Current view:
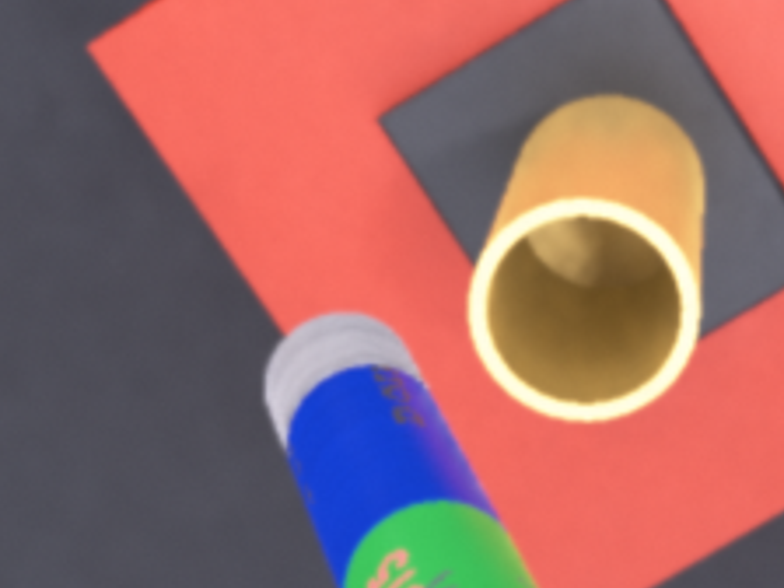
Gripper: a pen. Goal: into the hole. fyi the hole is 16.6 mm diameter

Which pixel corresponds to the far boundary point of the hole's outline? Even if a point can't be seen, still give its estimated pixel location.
[552, 400]
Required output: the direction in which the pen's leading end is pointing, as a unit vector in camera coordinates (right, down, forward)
[-0.30, -0.32, 0.90]
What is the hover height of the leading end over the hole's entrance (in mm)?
39.4 mm
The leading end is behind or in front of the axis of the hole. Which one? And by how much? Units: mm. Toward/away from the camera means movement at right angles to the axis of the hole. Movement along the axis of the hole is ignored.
in front, 1.0 mm
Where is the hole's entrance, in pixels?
[584, 310]
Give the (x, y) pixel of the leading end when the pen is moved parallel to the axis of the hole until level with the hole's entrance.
[407, 237]
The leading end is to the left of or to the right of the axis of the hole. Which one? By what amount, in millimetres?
left, 15.8 mm
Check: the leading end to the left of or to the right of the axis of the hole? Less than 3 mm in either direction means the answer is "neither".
left
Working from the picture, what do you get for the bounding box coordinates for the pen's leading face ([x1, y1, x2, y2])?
[278, 321, 396, 432]
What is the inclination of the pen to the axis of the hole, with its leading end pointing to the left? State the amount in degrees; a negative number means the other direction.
18
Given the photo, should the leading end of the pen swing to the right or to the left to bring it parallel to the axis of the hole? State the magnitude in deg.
right, 18°
